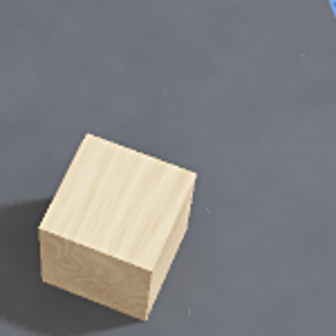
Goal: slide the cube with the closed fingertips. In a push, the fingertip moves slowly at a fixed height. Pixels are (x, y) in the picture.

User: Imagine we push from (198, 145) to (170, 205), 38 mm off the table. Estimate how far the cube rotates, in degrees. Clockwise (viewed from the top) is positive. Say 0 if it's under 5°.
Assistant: 21
